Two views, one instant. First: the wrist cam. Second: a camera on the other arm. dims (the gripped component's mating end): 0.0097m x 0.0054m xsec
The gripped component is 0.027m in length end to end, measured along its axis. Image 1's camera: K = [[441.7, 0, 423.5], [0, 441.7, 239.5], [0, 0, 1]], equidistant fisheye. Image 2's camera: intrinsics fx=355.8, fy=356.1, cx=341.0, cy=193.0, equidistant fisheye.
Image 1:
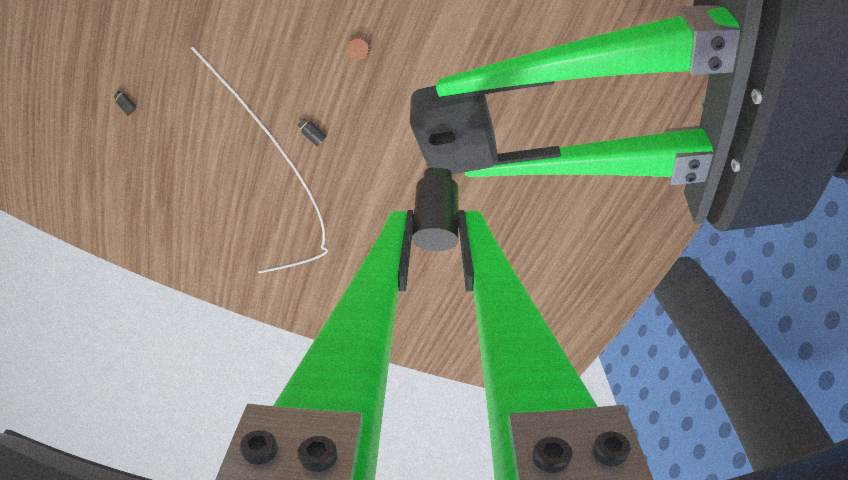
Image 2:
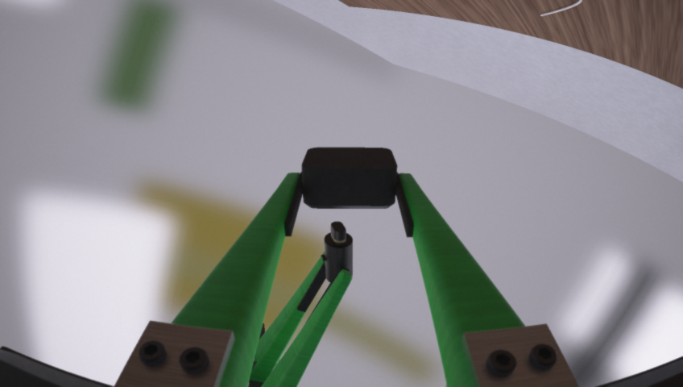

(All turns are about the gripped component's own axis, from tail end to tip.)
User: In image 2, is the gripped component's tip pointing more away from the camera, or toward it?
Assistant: toward
